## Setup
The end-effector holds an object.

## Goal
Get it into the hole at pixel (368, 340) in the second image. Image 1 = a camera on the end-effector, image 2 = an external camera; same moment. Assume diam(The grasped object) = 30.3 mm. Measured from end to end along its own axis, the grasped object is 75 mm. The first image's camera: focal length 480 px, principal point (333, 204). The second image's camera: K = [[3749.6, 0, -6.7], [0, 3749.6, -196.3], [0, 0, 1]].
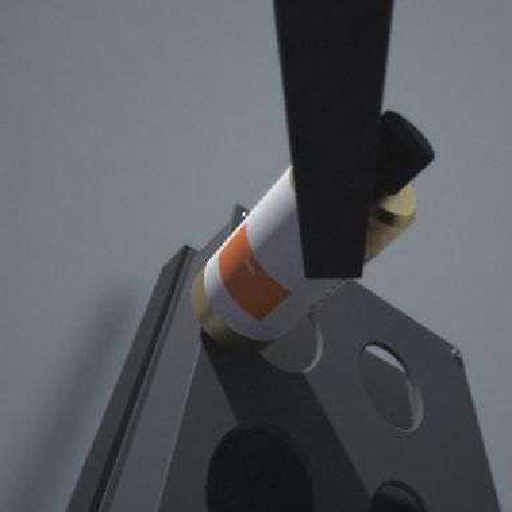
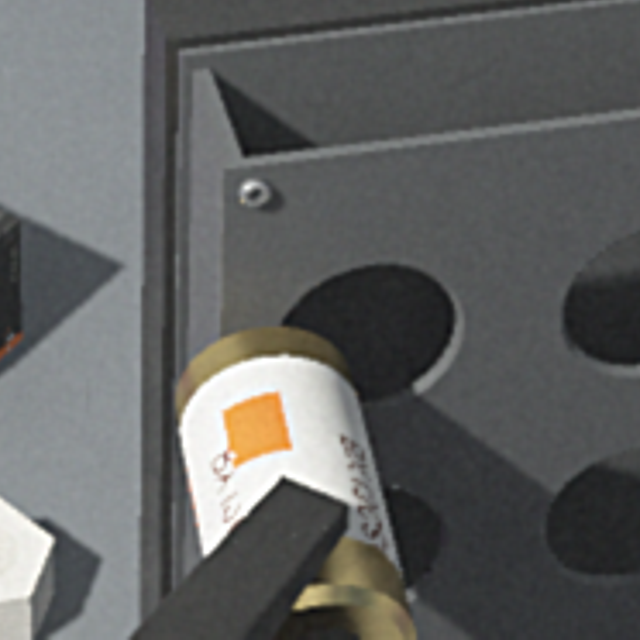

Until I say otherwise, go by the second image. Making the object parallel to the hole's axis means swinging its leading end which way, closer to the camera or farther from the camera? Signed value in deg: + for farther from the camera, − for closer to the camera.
0
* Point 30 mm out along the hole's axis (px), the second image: (415, 460)
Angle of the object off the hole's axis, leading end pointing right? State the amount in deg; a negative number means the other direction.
5
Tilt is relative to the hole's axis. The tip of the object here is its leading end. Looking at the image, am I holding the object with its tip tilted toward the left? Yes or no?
No
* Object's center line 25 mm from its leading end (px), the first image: (282, 261)
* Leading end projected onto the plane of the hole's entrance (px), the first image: (232, 311)
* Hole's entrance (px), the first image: (283, 323)
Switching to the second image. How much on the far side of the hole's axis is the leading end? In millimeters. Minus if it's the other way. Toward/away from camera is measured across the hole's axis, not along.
0.1
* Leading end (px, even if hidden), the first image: (235, 309)
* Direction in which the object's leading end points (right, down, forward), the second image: [-0.10, -0.57, 0.82]
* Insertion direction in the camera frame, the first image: [-0.68, 0.59, 0.44]
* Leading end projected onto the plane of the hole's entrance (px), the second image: (260, 380)
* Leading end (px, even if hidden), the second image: (261, 385)
